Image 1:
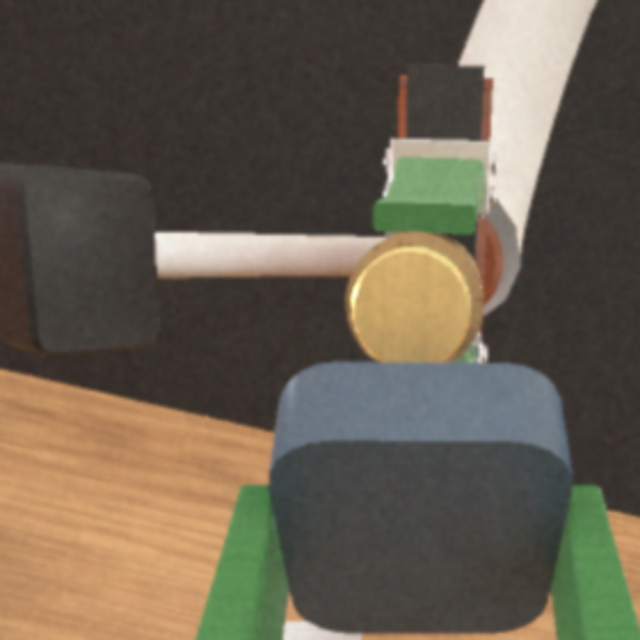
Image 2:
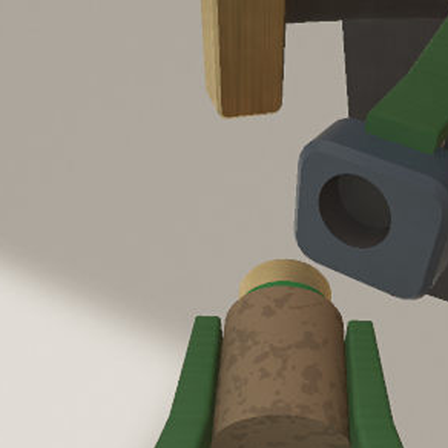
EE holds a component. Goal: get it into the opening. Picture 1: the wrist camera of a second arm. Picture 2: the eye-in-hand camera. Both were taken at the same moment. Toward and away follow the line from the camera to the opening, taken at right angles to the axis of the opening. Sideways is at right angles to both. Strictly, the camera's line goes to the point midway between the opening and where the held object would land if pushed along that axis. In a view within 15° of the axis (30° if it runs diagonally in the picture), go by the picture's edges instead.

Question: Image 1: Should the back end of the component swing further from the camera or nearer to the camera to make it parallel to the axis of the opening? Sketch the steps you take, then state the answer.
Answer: Tip at (410,311)
30 mm back along its center line: (420,296)
If it were straight, that would be at (412,215)
The difference has a component of 67.7 px further from the camera
At about 4.43 px/mm, that's 67.7 / 4.43 = 15.3 mm
Its back end leans asin(15.3 / 30) = 31° that way, so its tip points nearer to the camera
Final answer: nearer

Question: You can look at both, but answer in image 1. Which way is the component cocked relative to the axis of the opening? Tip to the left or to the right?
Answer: left

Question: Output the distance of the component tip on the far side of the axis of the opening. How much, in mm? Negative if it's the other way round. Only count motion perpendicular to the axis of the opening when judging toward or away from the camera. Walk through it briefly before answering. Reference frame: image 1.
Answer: Image 1: tip at (410,311), opening at (394,451)
Image 2: tip at (285,291), opening at (353,212)
Let g be the gap along the axis, d the offset away from image 1's camera, and s the offset to the right in image 1
s ≈ 2.0 mm
In image 1 it looks 23.9 mm out along the axis: 0.72 g - 0.69 d + 0.01 s = 23.9
In image 2 it looks 1.1 mm across the axis (right is positive): 0.86 d + 0.51 s = 1.1
Solving: g = 33.3 mm, d = 0.1 mm
Final answer: 0.1
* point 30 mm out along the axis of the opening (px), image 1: (398,322)
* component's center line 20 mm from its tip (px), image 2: (283,363)
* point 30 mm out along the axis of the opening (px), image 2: (292,276)
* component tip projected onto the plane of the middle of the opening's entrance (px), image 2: (353,219)
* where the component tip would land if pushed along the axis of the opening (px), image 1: (408,452)

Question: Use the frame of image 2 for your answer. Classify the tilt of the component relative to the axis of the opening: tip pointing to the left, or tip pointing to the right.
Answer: left

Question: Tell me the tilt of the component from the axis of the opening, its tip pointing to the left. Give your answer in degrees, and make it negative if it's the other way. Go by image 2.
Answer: 28
